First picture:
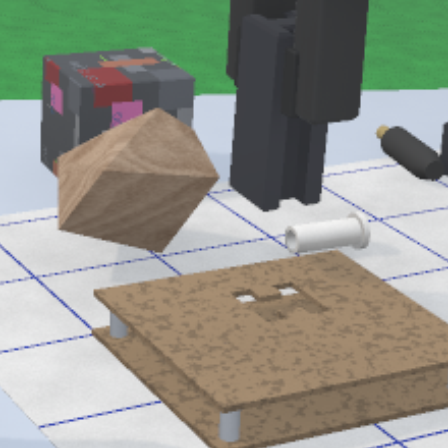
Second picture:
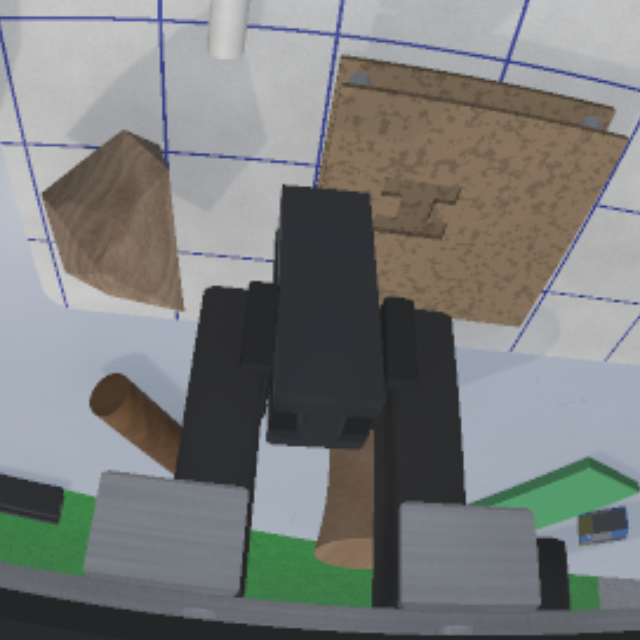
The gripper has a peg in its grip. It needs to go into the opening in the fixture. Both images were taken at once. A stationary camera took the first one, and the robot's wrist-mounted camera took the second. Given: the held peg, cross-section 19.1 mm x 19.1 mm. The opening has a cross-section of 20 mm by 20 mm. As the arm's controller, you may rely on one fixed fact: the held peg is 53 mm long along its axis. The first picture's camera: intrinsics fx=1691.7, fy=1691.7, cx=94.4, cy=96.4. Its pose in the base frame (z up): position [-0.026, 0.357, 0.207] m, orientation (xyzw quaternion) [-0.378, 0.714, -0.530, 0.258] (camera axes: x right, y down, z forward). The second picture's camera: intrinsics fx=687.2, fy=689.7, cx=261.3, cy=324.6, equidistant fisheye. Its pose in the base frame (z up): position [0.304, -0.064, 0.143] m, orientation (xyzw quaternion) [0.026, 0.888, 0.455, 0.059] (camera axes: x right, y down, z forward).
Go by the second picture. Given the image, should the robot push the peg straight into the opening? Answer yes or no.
No. Tilt the peg's tail end 2° left, pivoting on its leading end. Shift the peg 23.2 mm right and 18.3 mm away from the camera. Then guide it straight in.
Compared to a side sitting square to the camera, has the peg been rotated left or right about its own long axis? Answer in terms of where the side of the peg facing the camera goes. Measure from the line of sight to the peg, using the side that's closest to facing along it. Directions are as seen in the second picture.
Right
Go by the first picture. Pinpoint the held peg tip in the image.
[274, 196]
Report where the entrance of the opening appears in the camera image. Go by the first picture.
[279, 301]
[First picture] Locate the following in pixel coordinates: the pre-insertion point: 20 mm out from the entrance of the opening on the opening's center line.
[284, 233]
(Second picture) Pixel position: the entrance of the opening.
[415, 210]
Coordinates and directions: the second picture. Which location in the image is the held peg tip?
[320, 215]
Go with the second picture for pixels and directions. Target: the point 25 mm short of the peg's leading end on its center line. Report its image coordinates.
[321, 304]
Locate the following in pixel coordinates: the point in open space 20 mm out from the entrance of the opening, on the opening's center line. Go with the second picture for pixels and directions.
[420, 268]
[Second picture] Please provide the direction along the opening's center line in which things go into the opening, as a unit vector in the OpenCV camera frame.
[0.08, -0.81, 0.58]
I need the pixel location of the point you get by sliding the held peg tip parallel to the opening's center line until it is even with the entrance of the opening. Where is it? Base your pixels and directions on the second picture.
[322, 160]
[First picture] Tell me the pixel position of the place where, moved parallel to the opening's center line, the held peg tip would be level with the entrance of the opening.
[269, 258]
